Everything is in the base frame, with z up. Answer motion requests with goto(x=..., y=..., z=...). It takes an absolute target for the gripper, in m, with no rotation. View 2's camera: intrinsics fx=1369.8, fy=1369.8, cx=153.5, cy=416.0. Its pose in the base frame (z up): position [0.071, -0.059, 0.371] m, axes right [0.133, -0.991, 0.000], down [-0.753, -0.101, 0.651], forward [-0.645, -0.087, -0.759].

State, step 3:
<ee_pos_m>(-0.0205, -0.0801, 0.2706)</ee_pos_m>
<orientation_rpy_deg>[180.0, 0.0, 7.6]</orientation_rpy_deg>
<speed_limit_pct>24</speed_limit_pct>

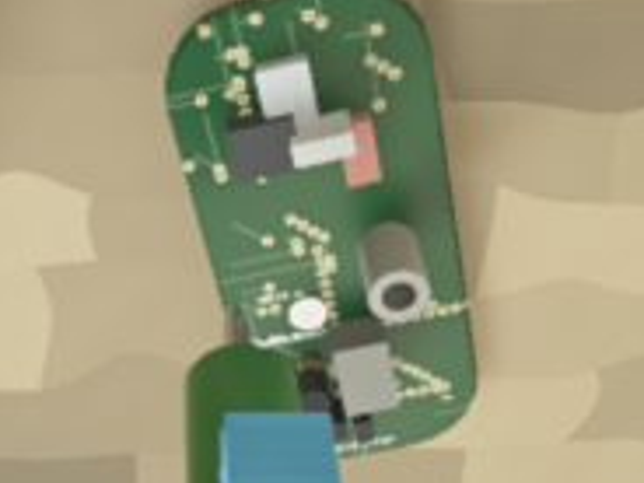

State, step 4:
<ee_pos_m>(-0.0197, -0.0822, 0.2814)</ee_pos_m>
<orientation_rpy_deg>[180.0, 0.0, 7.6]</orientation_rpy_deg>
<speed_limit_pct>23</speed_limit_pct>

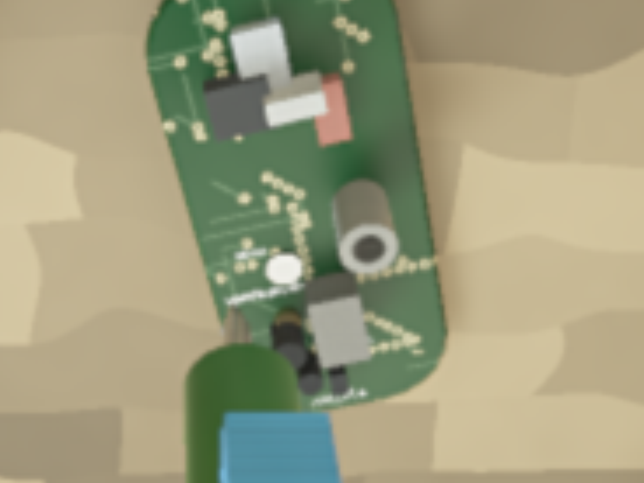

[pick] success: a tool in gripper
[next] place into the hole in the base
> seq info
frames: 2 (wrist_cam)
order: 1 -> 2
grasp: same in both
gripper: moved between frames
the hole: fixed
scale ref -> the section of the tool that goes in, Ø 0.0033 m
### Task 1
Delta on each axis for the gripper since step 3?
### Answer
(0.0008, -0.0021, 0.0108)
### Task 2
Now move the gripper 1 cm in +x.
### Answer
goto(x=-0.0097, y=-0.0822, z=0.2814)
